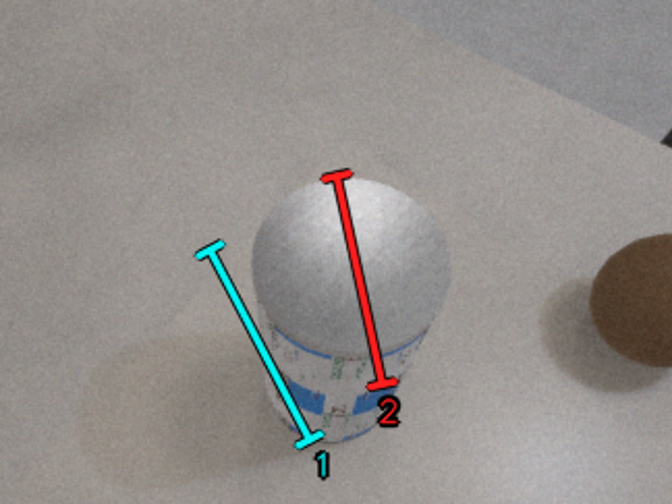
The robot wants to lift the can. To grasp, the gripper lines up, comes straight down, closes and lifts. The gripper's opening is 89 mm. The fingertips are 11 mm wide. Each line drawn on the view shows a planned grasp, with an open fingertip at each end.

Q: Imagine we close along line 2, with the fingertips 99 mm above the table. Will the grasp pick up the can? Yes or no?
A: Yes
